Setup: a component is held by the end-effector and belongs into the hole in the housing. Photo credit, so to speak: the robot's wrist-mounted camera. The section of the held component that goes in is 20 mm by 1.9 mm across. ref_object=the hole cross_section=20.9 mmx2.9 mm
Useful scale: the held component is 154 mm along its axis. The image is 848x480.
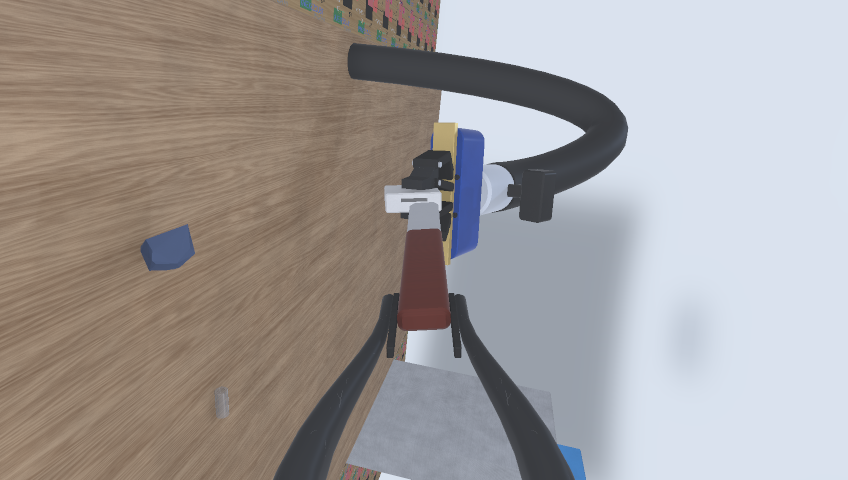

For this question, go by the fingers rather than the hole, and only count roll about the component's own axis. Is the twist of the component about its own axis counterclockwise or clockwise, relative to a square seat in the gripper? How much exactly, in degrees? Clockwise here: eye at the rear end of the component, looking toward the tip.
counterclockwise, 3°

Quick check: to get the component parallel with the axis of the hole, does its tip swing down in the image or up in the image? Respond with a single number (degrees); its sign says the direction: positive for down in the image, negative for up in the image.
5

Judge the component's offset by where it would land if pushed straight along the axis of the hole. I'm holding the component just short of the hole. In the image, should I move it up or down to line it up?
down

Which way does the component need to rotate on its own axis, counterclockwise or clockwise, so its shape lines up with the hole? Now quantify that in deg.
clockwise, 3°

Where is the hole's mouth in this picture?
[414, 200]

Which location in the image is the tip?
[423, 203]

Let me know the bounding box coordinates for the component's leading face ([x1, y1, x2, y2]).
[414, 202, 433, 204]

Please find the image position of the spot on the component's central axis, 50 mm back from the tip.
[423, 227]

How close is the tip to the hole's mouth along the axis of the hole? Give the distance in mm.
Can't tell exactly from nearly end-on: probably 1 to 35 mm. A look from the side would help.

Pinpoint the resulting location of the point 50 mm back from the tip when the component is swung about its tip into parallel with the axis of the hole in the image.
[432, 220]
